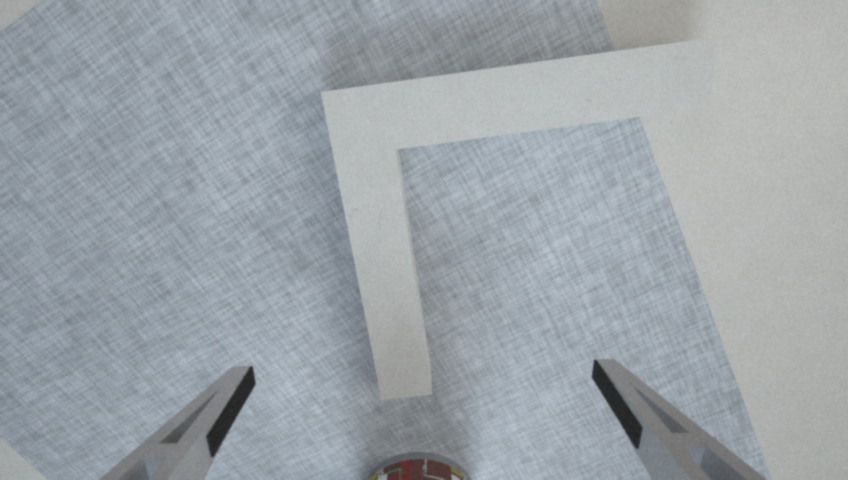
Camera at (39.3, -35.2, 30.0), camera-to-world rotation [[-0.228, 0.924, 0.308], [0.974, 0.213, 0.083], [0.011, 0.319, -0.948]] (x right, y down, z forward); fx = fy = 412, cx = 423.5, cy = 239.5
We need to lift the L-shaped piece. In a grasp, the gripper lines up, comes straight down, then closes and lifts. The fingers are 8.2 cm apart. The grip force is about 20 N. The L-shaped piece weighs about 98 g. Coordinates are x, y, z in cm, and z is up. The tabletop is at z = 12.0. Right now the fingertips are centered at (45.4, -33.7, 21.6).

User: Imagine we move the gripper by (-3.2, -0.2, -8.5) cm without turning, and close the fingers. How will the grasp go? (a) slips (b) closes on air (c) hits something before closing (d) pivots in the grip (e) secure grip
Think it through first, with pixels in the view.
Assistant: Open fingertips: (334, 180) and (533, 177)
Their height above the table: 1.1 cm
Way in: clear.
The fingers overlap it by 0.6 cm from their tips.
Width at the pads: 2.4 cm
Once gripped, the pads press on it head-on.
Weight: about 98 g
Center of mass: (453, 185), 3.6 cm horizontally from the middle of where it's gripped
The pads can hold that.
Answer: e

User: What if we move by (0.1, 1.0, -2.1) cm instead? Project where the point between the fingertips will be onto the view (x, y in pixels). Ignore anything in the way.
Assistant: (455, 335)

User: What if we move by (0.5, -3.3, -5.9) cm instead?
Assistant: (334, 267)
